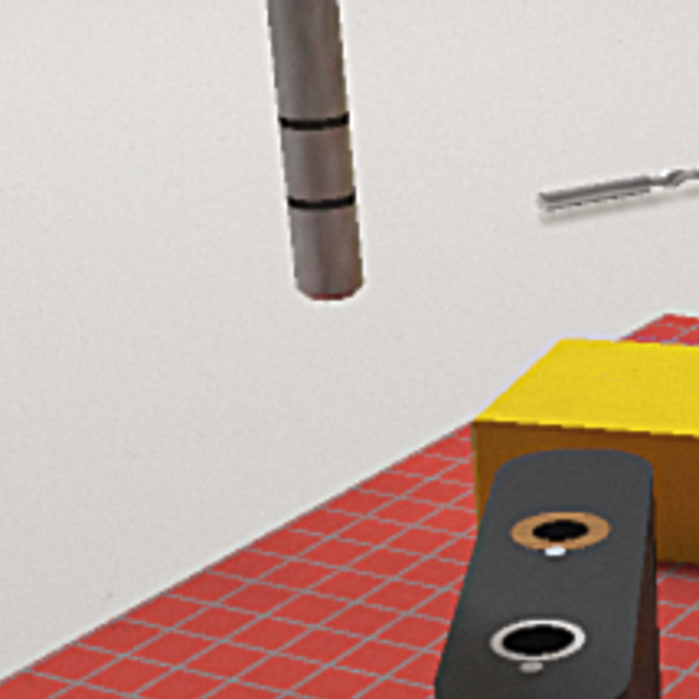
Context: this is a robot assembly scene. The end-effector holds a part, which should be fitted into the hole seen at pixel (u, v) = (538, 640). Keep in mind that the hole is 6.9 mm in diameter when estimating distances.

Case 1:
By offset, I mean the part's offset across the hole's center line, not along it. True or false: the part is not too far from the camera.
False
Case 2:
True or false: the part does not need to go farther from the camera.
True
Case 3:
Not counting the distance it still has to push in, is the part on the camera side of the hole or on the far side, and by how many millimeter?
On the far side, 21.6 mm.
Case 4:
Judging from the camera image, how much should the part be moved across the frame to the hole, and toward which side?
16.6 mm toward the right
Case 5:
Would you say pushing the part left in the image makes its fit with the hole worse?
Yes
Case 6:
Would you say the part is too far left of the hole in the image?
Yes
